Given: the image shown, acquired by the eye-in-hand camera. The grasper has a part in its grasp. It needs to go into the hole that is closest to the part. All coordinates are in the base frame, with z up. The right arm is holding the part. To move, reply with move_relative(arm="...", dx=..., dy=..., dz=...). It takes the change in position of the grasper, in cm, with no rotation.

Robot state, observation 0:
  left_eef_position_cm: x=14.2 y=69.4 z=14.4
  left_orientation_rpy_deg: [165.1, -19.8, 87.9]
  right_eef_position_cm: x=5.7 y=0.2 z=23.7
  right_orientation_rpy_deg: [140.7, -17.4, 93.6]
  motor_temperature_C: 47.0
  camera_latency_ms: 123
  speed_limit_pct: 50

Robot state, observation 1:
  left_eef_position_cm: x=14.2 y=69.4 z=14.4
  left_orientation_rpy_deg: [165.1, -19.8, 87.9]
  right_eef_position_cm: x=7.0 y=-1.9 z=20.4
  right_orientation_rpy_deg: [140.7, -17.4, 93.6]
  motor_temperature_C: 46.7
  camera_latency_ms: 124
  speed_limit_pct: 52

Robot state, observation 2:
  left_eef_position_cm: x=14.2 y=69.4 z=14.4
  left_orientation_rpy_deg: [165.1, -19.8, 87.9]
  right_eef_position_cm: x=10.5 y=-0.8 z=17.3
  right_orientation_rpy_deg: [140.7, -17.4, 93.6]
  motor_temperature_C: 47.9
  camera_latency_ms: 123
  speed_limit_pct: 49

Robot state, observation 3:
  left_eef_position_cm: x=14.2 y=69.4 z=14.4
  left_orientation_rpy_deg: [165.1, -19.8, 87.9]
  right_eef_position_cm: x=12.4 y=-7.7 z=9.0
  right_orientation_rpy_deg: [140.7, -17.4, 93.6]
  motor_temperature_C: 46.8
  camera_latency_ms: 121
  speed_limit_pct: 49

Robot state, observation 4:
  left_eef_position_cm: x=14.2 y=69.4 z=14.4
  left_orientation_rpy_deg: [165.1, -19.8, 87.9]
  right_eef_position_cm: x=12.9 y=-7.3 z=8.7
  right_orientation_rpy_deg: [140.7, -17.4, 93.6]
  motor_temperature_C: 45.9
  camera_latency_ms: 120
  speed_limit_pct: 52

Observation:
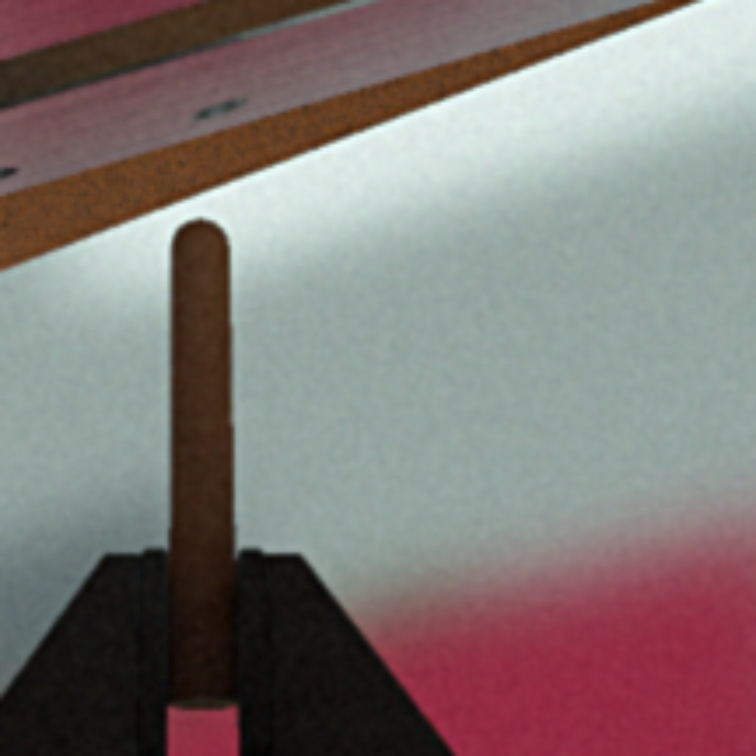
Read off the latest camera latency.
120 ms
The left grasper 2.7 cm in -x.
move_relative(arm="left", dx=-2.7, dy=0.0, dz=0.0)
